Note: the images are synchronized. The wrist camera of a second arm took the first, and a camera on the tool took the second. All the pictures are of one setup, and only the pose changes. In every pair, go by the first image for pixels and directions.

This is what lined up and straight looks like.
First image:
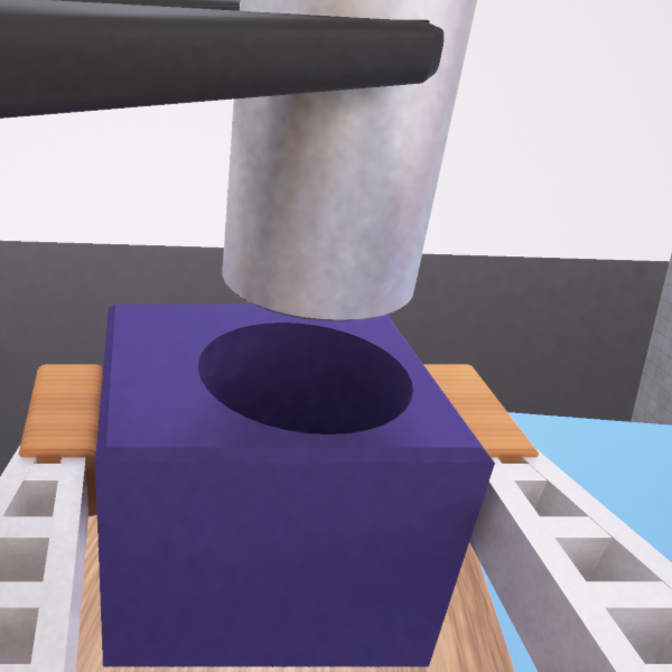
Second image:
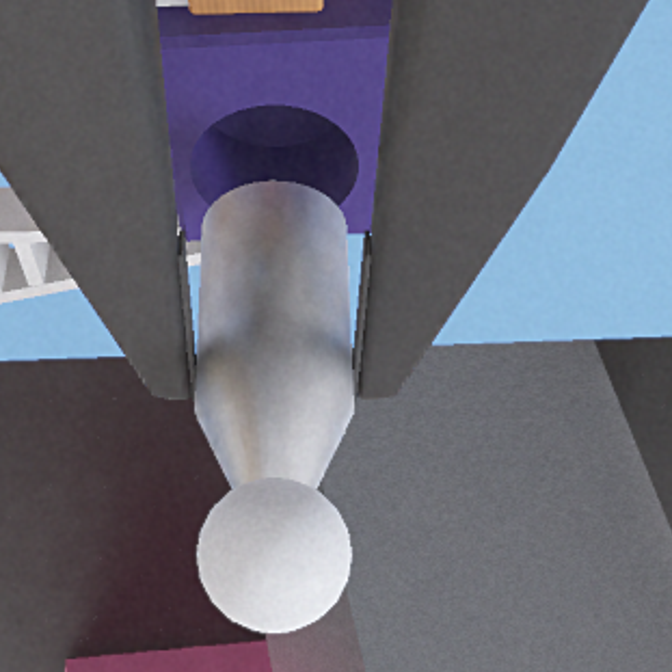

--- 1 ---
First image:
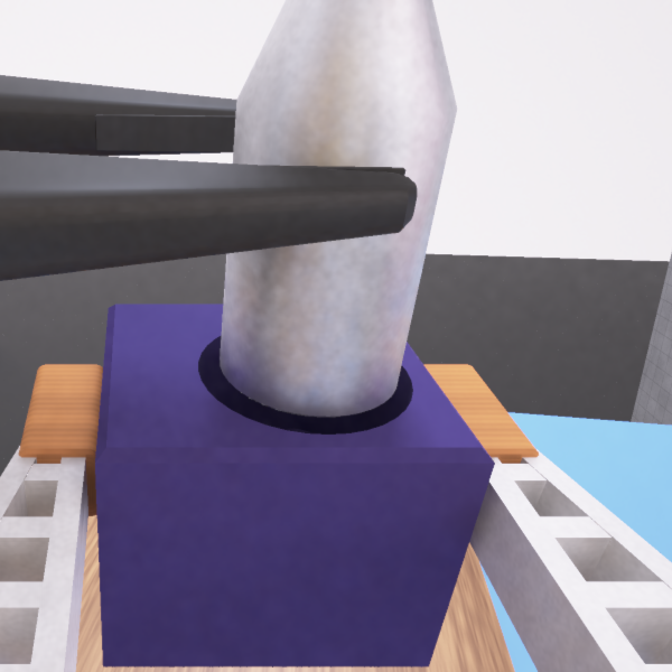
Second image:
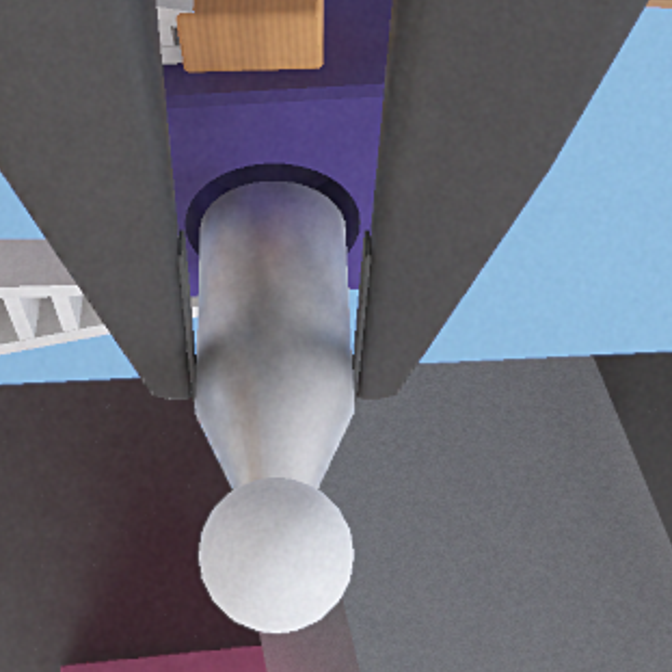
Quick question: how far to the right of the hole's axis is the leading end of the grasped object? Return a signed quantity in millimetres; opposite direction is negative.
0.4
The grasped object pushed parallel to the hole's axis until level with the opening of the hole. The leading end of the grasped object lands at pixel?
[305, 371]
